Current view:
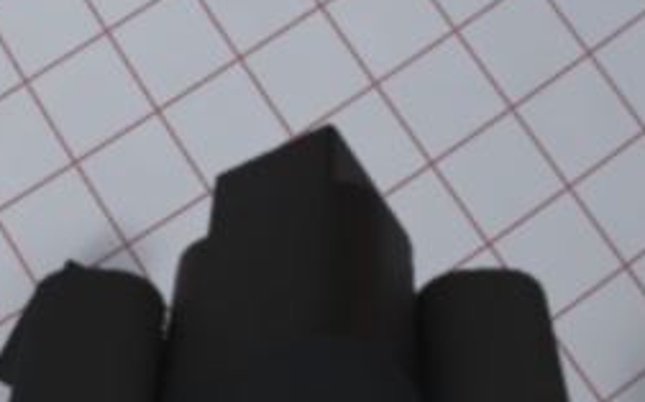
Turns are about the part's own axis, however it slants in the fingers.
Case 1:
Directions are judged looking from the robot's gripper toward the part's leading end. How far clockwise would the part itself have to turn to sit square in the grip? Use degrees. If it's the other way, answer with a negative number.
30
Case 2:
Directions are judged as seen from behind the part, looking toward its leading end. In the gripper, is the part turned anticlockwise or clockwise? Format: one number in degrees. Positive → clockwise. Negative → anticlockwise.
-30
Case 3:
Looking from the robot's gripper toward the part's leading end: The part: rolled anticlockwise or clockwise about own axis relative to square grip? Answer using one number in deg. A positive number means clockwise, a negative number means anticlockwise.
-30
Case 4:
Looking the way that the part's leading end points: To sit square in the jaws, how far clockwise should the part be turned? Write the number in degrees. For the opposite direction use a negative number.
30
